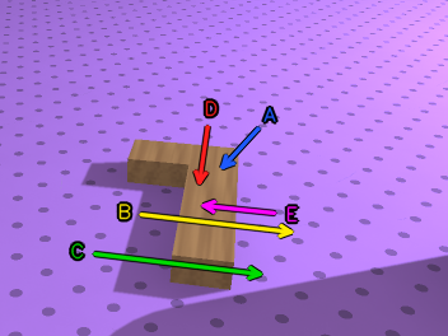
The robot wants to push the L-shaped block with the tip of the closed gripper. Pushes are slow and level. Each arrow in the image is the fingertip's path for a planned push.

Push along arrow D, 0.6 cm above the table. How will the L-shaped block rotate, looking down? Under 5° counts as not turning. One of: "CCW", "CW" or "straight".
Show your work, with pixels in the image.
The push goes from [207, 127] to [199, 182].
In the image, it goes mostly down.
The center of mass is at [196, 195].
The push's line passes through the center of mass.
Pushing down, through the center of mass, slides it with almost no turn.
Answer: straight
